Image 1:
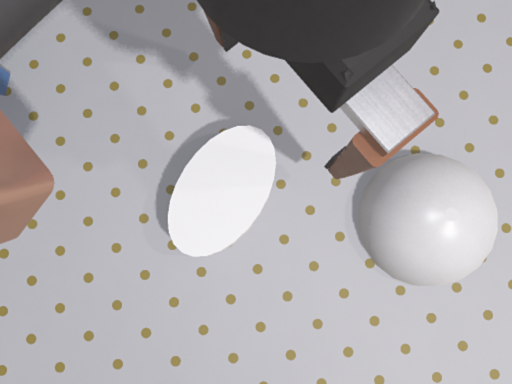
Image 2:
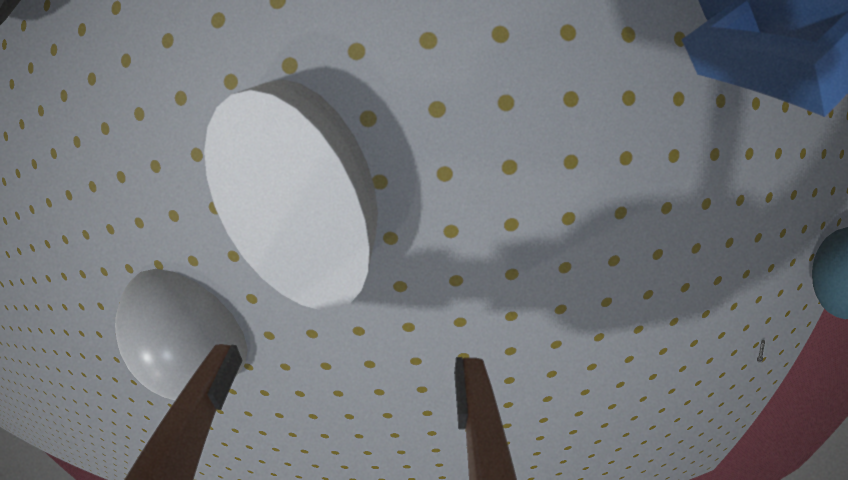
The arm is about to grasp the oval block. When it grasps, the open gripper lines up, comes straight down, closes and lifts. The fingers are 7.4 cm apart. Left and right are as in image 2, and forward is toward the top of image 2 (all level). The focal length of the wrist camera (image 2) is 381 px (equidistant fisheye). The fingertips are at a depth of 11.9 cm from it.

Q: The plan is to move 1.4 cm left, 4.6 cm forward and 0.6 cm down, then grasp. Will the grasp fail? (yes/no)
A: yes

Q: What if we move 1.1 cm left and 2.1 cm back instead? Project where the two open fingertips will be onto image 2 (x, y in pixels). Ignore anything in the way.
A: [232, 385] and [421, 401]

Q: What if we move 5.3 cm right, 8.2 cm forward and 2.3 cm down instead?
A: [383, 79] and [632, 99]
